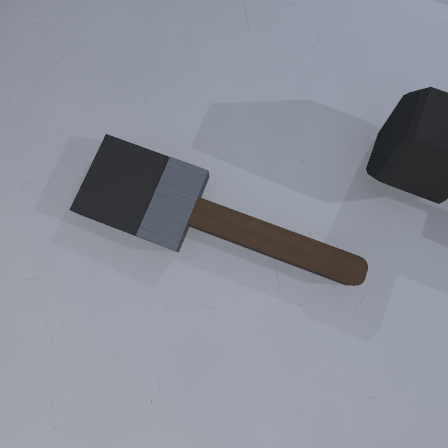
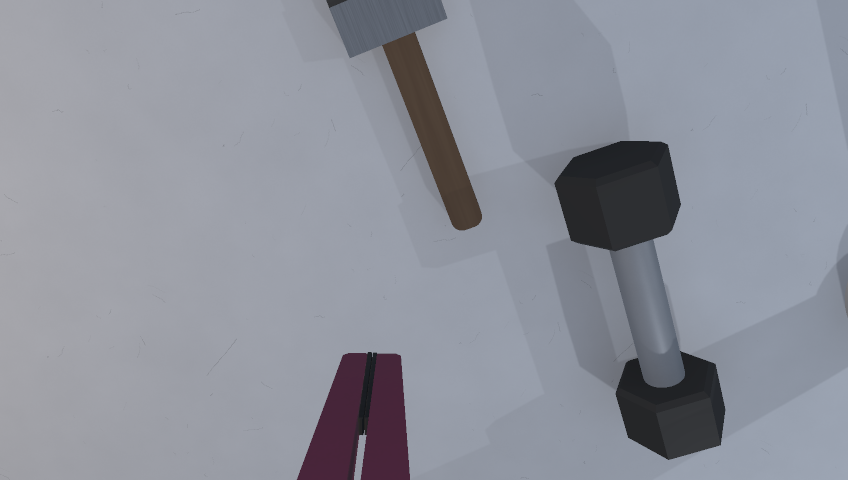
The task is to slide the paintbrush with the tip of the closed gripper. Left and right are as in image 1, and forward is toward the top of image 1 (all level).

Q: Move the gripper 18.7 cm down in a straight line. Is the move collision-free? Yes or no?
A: Yes
